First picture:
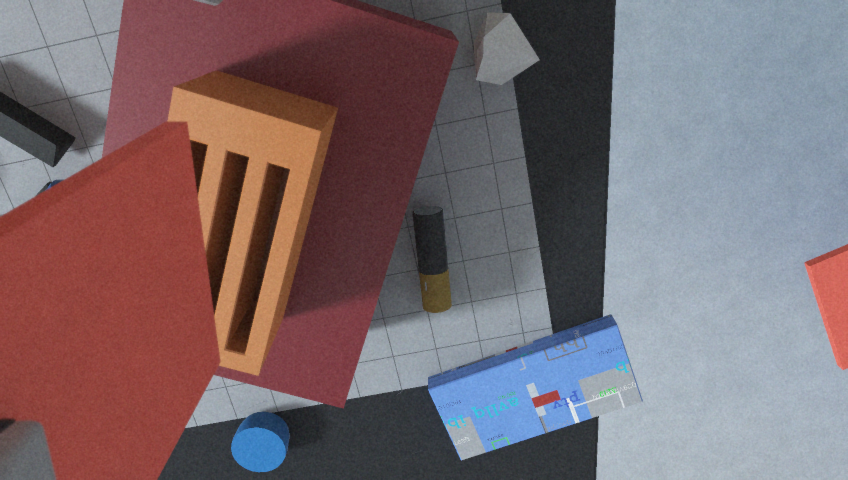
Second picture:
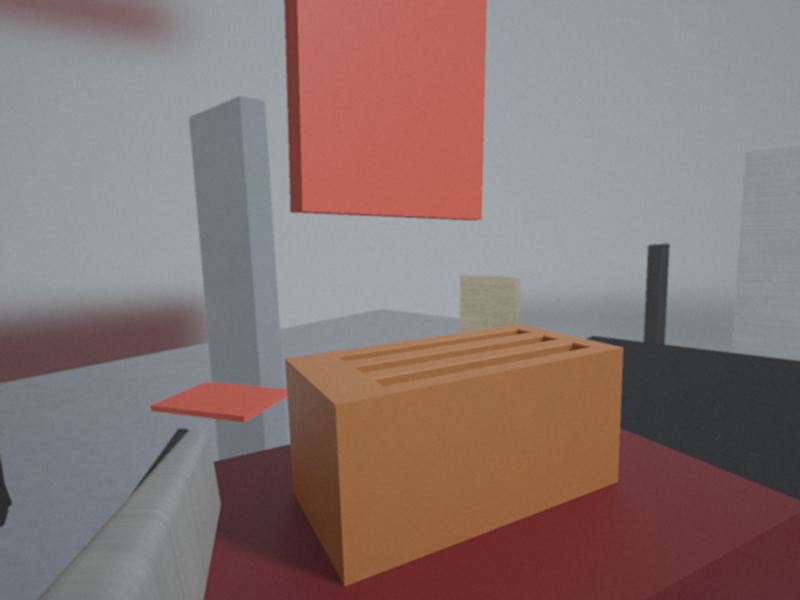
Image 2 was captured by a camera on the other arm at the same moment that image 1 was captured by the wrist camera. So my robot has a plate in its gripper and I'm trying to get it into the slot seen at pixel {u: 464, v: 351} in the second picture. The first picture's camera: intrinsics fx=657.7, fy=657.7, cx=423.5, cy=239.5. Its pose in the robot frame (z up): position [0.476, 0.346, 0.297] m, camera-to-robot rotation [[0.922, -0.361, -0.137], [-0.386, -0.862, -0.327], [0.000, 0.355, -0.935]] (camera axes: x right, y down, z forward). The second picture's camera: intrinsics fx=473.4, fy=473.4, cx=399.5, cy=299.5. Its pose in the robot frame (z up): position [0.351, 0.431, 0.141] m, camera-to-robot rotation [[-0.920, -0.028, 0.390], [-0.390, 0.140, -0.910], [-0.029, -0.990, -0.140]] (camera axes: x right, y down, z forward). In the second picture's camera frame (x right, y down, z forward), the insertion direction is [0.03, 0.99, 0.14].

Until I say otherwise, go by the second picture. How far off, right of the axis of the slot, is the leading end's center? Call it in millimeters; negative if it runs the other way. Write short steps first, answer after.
Leading end at (401, 217), slot at (464, 351)
Gap along the axis ≈ 38.8 mm
Pushed straight in, it lands at (405, 358)
Its miss has a component of 59.1 px left
Scale that way ≈ 3.53 px/mm
Offset = 59.1 / 3.53 = 16.7 mm
So: -16.7
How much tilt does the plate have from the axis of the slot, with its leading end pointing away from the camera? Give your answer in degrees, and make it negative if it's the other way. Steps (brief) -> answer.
If it were straight, the plate would be seen about 92° from end-on
It's seen about 93° from end-on
Its tail end leans 93 - 92 = 1° away from the camera, so its leading end points toward the camera
So: -1
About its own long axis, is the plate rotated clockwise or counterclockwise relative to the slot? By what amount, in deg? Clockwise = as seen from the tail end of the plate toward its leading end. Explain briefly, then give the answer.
Across its leading end, its midline runs from (296, 212) to (475, 220)
Matched to the slot, that would run from (279, 214) to (498, 219)
So it's rolled about 17° counterclockwise
So: counterclockwise, 17°
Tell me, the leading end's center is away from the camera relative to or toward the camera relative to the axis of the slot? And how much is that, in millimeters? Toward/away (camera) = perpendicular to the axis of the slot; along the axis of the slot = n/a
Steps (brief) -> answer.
The second picture: leading end at (401, 217), slot at (464, 351)
The first picture: leading end at (195, 250), slot at (217, 253)
Let g be the gap along the axis, d the offset away from the second picture's camera, and s the offset to the right in the second picture
s ≈ -16.8 mm
In the second picture it looks 35.6 mm out along the axis: 0.97 g + 0.25 d + 0.02 s = 35.6
In the first picture it looks -4.5 mm across the axis (right is positive): 0.99 d - 0.14 s = -4.5
Solving: g = 38.8 mm, d = -6.9 mm
So: toward, 6.9 mm
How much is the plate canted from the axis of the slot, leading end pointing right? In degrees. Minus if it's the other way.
-2
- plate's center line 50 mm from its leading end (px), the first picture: (102, 361)
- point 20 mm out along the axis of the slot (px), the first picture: (196, 279)
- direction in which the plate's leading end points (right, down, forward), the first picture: [0.01, -0.38, 0.92]
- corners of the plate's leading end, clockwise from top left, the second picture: (290, 212), (302, 211), (481, 220), (468, 220)
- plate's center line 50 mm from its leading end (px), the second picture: (402, 16)
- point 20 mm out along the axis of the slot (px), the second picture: (464, 282)
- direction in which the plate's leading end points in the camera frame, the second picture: [0.00, 0.99, 0.13]
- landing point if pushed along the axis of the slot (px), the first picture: (236, 203)
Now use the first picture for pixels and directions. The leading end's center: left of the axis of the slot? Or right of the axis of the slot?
right
